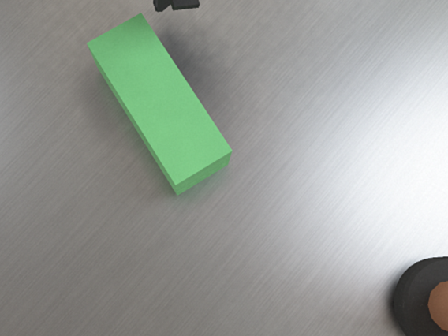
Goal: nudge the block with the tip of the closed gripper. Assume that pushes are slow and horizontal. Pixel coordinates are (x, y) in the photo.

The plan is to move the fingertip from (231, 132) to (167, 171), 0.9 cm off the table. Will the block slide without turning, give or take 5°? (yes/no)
no
